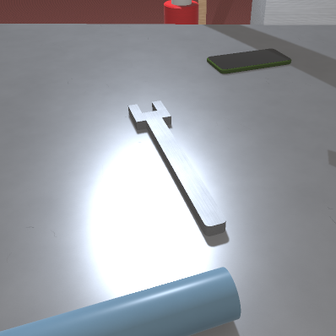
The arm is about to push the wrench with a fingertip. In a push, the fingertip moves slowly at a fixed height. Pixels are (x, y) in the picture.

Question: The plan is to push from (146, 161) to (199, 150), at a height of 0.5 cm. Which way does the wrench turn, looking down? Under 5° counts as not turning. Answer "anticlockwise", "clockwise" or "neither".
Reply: anticlockwise
